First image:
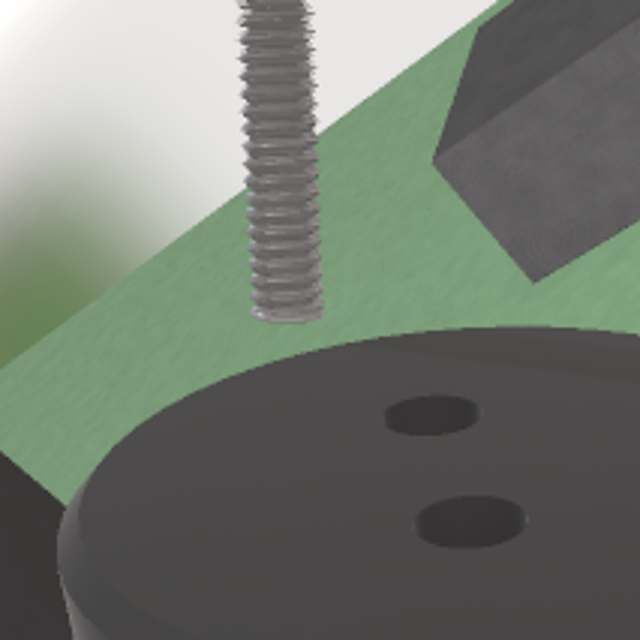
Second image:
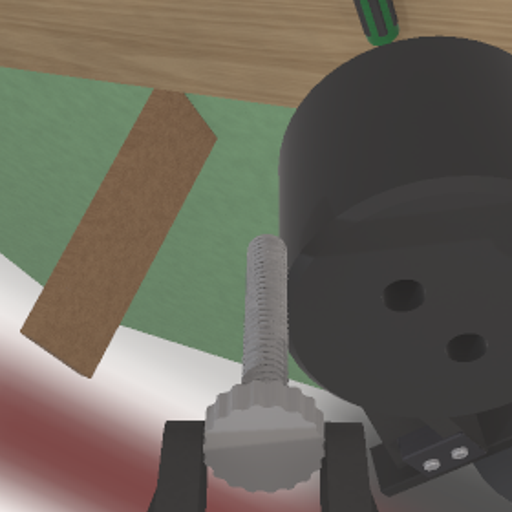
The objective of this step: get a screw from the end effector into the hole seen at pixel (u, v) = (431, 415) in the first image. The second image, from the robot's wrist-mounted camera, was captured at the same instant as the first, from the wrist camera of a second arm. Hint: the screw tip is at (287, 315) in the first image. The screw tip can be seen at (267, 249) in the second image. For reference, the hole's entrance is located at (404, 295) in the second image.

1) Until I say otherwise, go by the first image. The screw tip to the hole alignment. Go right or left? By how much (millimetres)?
right, 9.8 mm
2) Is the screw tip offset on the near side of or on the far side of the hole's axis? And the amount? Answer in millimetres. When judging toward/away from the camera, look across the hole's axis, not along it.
far side, 21.3 mm
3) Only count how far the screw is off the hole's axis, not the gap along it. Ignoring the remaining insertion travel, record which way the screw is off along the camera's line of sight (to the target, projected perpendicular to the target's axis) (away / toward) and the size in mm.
Away, 21.3 mm
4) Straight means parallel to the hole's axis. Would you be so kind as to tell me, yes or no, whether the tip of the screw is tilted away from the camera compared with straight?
No
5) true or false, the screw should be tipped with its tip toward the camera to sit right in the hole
false
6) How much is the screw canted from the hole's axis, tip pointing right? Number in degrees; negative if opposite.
-5
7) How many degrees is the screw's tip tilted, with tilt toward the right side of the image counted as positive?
-5°
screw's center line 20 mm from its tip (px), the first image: (276, 43)
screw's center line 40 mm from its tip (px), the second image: (263, 441)
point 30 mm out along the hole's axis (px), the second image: (424, 449)
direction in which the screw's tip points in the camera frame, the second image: [0.00, -0.65, 0.76]
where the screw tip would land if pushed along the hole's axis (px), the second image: (267, 247)
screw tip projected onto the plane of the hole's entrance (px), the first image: (288, 321)
